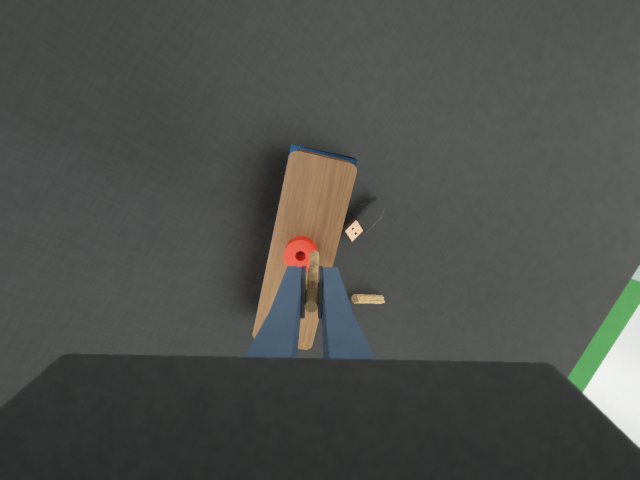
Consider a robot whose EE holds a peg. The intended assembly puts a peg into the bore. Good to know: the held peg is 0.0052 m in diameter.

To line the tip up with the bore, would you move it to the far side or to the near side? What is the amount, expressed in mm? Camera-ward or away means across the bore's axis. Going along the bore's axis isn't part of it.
far side, 3 mm
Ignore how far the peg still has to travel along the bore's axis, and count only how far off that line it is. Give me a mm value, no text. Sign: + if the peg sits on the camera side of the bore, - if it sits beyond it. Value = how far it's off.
3
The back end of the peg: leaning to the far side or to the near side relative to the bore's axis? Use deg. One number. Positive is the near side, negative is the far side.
-3
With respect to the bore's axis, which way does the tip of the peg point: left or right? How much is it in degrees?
right, 1 deg
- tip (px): [314, 254]
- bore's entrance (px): [300, 256]
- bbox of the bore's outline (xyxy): [295, 251, 305, 261]
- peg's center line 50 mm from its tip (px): [311, 298]
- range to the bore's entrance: 20.5 cm
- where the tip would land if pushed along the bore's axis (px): [314, 251]
